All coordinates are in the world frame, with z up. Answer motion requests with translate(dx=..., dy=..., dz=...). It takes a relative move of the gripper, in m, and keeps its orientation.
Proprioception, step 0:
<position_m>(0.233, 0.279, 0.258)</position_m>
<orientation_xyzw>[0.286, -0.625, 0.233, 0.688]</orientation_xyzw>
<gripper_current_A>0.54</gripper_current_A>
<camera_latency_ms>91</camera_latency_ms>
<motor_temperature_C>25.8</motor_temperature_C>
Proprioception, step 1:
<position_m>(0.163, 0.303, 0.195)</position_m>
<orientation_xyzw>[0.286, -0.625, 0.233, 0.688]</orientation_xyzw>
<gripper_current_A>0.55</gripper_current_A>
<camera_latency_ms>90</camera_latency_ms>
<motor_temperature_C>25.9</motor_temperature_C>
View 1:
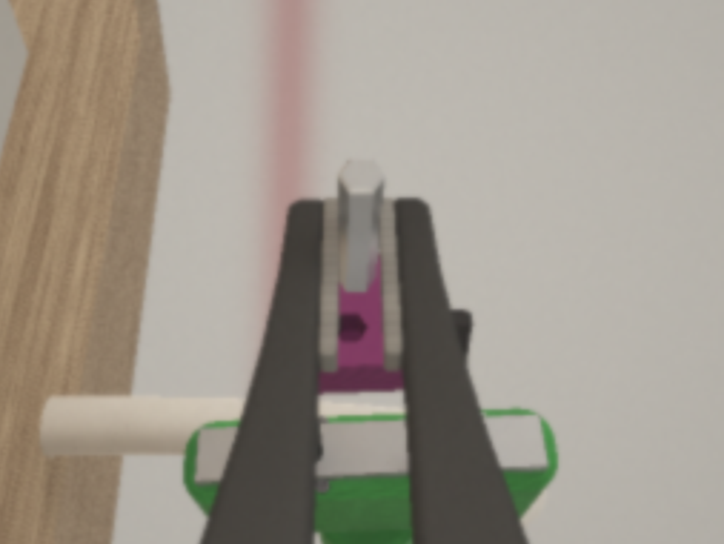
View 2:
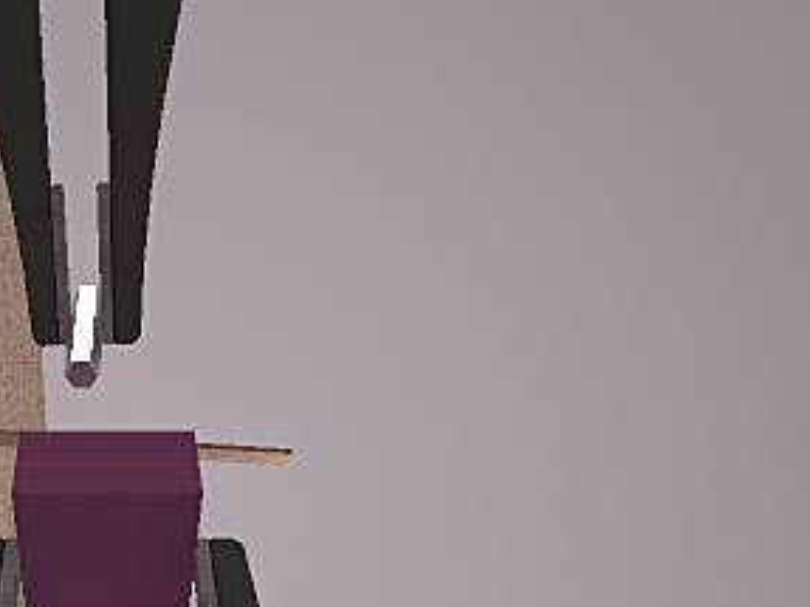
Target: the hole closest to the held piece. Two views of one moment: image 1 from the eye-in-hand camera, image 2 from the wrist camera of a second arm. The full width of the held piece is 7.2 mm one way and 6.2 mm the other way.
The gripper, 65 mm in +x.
translate(dx=0.065, dy=0.000, dz=0.000)

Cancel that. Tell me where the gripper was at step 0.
(0.233, 0.279, 0.258)

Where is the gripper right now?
(0.163, 0.303, 0.195)
